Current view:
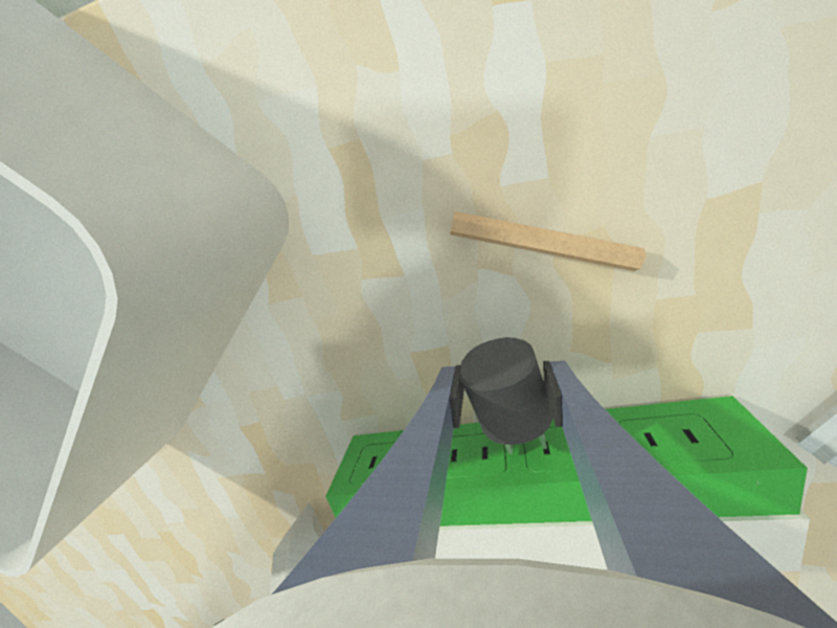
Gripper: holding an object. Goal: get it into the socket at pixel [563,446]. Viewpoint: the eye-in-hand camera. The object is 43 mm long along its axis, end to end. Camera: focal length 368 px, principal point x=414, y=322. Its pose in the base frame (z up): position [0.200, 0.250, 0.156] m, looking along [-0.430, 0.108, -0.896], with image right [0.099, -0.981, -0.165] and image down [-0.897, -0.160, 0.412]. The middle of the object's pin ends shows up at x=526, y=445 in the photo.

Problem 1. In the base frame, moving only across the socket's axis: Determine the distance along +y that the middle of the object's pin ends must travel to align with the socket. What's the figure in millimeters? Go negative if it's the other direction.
-12.3

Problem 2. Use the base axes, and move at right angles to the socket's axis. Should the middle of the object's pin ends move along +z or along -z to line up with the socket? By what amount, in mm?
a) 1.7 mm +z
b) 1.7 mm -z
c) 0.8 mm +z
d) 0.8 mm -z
b

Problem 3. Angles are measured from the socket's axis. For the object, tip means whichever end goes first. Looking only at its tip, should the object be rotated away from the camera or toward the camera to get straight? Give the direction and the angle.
Toward the camera, 7°

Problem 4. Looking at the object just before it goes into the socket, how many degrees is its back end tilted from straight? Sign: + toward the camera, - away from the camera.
+7°

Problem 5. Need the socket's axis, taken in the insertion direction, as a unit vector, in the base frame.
[-0.93, -0.36, 0.00]

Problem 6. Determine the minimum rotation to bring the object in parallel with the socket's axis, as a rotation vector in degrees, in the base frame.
[-2, 6, -6]

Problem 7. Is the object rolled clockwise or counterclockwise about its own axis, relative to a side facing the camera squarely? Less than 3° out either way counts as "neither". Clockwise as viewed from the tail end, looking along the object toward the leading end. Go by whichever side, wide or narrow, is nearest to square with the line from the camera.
clockwise

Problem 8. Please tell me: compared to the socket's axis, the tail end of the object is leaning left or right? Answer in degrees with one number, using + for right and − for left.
-6

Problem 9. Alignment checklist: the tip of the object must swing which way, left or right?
left

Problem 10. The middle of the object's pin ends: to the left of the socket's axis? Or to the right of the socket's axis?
left
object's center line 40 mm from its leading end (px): x=497, y=366
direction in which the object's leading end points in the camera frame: [0.38, 0.81, 0.44]
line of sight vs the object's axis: 41°
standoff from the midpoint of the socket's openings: 3.6 mm
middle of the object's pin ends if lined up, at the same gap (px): x=562, y=439
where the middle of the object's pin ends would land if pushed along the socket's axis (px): x=528, y=452
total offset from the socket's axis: 13.3 mm
